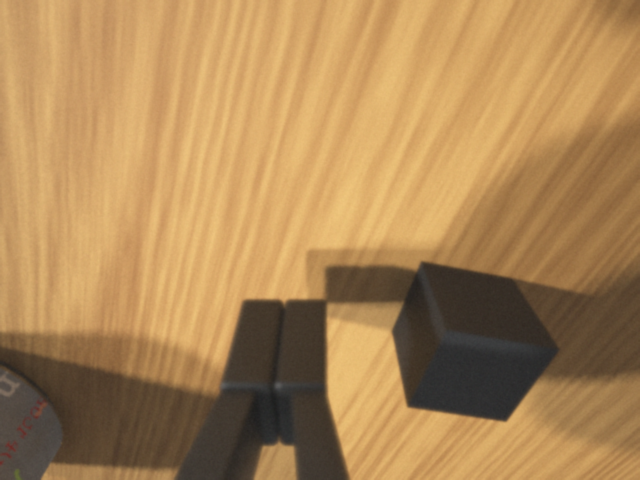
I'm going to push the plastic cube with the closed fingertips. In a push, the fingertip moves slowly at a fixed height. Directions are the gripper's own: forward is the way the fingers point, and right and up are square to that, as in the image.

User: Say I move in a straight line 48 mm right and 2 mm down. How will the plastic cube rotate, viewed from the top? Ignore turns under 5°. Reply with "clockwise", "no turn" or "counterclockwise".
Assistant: clockwise

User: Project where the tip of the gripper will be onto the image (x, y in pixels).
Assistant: (475, 332)

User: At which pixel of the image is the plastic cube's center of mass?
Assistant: (462, 339)
